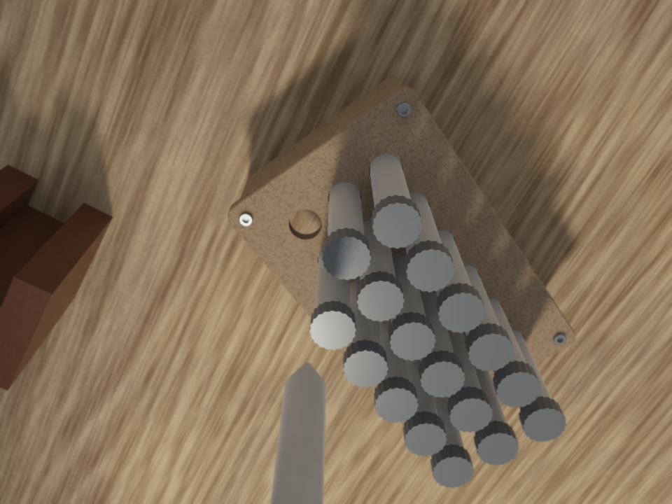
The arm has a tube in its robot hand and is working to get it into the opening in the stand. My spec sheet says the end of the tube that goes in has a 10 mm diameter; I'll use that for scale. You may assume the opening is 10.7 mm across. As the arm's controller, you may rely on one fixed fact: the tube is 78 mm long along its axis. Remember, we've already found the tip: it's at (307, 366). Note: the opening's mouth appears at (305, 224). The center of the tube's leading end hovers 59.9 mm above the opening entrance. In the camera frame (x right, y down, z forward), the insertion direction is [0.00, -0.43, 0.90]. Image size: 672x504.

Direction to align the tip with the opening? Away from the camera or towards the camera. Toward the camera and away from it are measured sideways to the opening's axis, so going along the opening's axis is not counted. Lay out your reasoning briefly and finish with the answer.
Tip at (307, 366), opening at (305, 224)
Gap along the axis ≈ 59.9 mm
Pushed straight in, it lands at (314, 259)
Its miss has a component of 34.4 px away from the camera
Scale that way ≈ 2.78 px/mm
Offset = 34.4 / 2.78 = 12.4 mm
=> towards
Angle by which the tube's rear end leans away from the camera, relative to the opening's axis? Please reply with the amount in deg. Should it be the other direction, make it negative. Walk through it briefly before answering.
Tip at (307, 366)
30 mm back along its center line: (300, 451)
If it were straight, that would be at (301, 451)
The difference has a component of 0.2 px away from the camera
At about 3.7 px/mm, that's 0.2 / 3.7 = 0.1 mm
Its rear end leans asin(0.1 / 30) = 0° that way
=> 0
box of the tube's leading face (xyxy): [302, 362, 312, 370]
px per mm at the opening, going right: 3.1
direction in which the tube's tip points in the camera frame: [0.00, -0.43, 0.90]
